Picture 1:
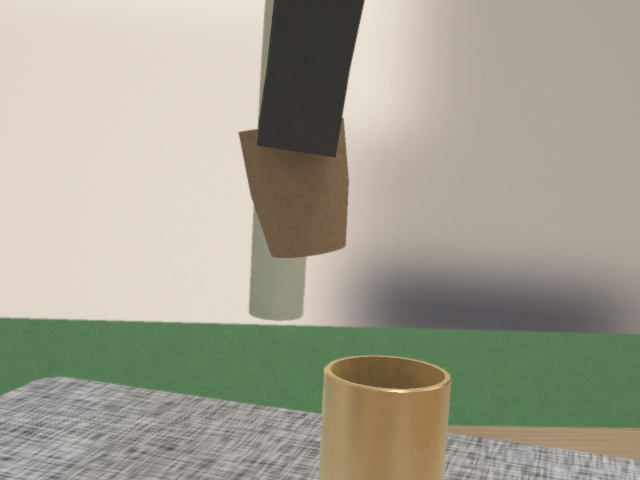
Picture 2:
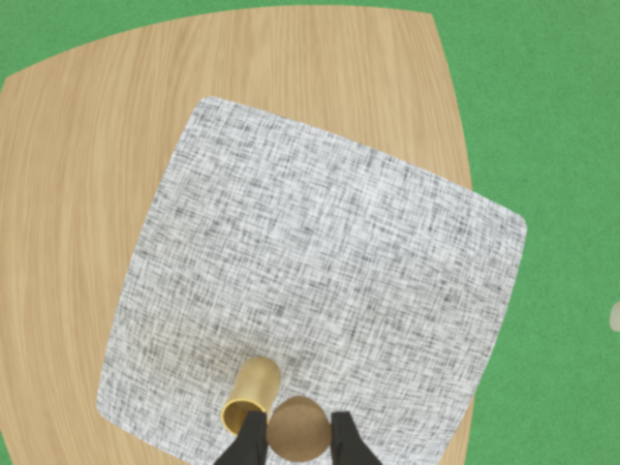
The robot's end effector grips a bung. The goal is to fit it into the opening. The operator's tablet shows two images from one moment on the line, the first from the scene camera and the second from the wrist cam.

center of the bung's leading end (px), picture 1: (308, 250)
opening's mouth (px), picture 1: (387, 371)
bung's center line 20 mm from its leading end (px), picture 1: (299, 186)
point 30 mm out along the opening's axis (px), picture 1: (394, 263)
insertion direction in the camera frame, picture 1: [-0.05, 0.99, 0.14]
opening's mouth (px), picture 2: (244, 419)
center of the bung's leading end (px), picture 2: (299, 413)
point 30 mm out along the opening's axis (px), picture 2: (236, 440)
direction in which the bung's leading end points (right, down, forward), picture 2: [0.00, 0.28, 0.96]
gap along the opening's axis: 27 mm
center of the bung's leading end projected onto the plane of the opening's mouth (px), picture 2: (299, 395)
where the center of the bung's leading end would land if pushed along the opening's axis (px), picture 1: (304, 334)
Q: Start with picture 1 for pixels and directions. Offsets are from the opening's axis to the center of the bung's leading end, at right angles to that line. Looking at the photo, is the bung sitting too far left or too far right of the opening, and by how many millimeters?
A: Too far left, 25 mm
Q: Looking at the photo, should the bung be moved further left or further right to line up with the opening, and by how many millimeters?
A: Further right, 25 mm
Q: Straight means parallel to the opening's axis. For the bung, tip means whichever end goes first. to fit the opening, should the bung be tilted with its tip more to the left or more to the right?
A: left
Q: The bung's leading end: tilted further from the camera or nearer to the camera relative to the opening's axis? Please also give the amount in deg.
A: 1.1° further
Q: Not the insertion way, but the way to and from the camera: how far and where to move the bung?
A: 37 mm closer to the camera
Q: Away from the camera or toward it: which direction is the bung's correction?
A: Toward the camera.
